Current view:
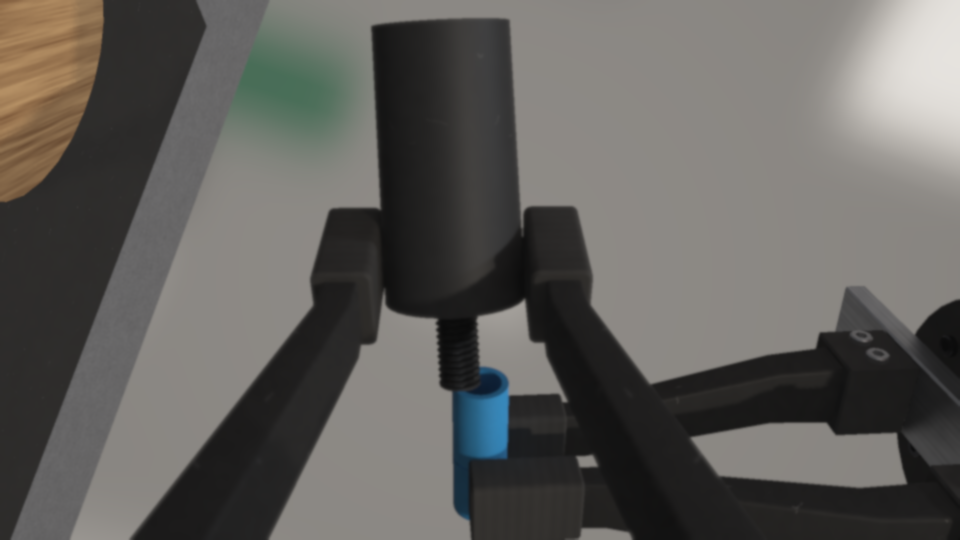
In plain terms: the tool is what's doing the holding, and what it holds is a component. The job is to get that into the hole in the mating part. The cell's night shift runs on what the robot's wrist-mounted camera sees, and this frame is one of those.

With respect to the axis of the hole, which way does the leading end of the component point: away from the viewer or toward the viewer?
toward

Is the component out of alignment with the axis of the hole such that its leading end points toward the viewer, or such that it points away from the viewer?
toward

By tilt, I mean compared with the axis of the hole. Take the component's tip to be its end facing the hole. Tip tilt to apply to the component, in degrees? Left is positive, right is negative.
+2.8°

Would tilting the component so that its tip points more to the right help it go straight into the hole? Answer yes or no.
no

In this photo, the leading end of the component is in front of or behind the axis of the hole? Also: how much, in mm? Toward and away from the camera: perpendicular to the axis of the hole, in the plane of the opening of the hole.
in front, 8 mm

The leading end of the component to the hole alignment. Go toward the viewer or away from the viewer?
away

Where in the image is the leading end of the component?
(460, 384)

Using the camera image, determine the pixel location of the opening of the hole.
(480, 382)

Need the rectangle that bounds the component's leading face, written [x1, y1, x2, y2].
[439, 376, 480, 392]

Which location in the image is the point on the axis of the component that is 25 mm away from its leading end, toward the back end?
(453, 254)

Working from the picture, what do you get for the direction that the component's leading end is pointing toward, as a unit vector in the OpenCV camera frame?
[0.05, 0.97, 0.24]

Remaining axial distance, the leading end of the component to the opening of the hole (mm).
5 mm

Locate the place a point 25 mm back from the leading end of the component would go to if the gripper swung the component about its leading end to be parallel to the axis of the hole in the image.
(459, 265)

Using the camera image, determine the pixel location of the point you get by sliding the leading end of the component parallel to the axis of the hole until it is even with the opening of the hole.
(460, 406)
